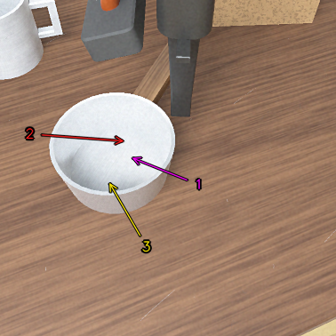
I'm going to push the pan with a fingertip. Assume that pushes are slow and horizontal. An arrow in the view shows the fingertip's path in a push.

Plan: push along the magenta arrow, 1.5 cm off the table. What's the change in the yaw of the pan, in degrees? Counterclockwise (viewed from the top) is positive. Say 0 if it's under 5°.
0
